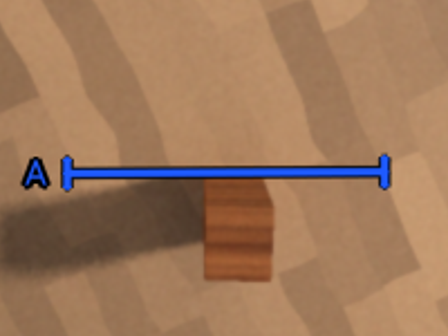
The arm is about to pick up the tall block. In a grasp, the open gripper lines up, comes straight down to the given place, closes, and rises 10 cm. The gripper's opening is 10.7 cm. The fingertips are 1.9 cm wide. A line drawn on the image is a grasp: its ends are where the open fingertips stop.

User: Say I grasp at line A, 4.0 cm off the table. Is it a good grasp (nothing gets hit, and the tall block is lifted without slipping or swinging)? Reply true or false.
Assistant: true
